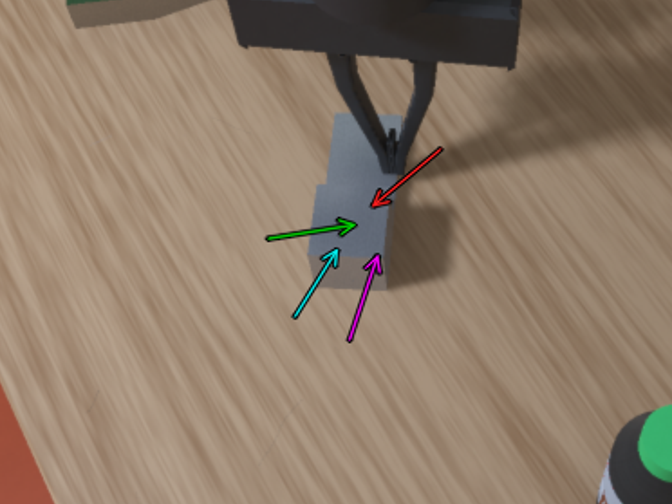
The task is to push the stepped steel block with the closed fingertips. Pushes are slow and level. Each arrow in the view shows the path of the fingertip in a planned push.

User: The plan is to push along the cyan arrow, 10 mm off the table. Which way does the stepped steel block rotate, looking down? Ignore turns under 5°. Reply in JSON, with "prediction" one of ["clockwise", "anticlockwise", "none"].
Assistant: {"prediction": "none"}
